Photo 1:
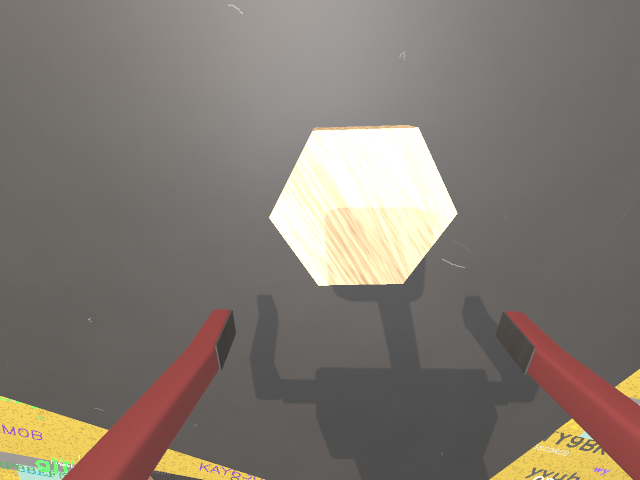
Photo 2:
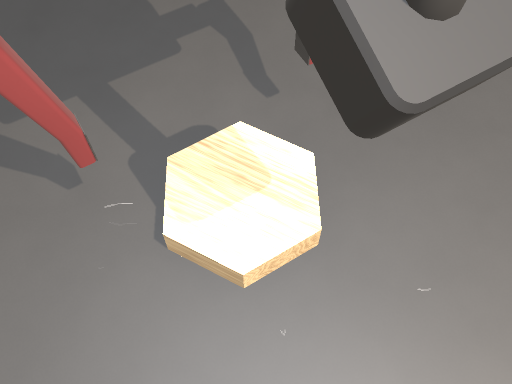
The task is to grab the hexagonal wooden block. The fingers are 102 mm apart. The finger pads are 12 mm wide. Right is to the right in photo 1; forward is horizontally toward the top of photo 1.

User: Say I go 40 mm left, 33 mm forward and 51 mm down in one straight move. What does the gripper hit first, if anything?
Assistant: The hexagonal wooden block
